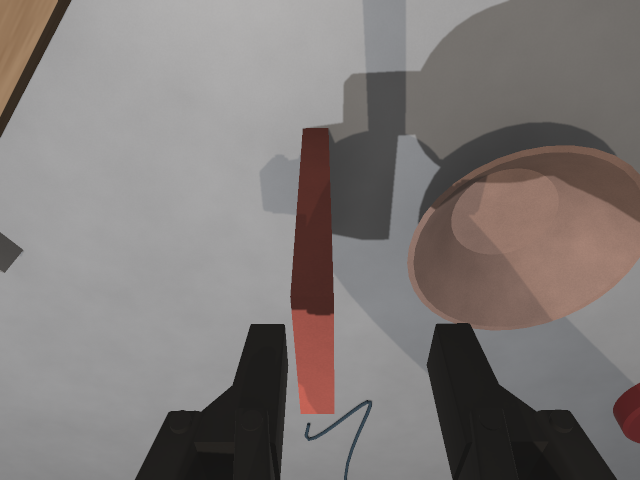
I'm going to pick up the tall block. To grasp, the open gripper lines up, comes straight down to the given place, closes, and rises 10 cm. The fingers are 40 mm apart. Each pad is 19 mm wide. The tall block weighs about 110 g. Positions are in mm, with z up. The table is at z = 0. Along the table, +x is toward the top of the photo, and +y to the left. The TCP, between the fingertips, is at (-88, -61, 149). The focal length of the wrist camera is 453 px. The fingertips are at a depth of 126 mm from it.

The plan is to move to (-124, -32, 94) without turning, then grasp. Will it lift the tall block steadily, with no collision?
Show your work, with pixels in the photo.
Open fingertips: (228, 296) and (323, 295)
Their height above the table: 94 mm
Way in: a finger hits the tall block at (334, 375).
Answer: No.

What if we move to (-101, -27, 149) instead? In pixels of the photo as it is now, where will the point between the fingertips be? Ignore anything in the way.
(241, 374)
